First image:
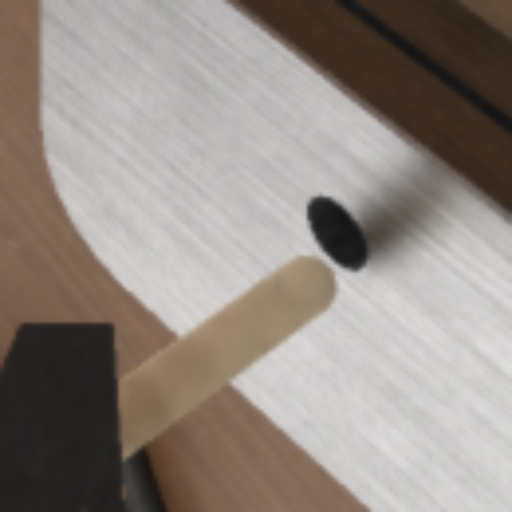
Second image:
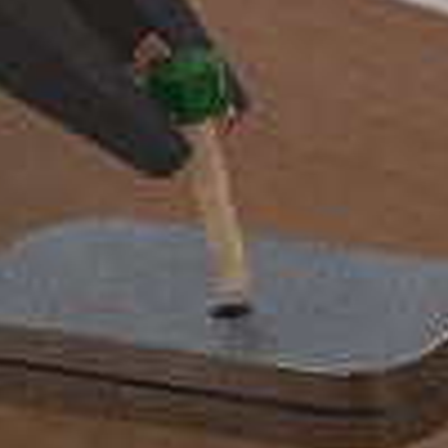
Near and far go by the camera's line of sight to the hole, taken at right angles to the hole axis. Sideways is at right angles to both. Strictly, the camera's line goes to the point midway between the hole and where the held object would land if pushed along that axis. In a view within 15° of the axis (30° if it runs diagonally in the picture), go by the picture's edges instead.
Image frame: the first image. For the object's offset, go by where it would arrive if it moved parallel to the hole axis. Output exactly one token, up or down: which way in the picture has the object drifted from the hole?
down

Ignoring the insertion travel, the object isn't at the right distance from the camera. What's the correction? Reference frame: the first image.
Bring it closer to the camera.

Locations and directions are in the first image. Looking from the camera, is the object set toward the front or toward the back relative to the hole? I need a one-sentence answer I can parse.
It is set toward the back.

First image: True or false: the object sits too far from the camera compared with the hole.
True

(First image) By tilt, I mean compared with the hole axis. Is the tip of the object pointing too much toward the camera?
No

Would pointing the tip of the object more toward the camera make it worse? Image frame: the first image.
No
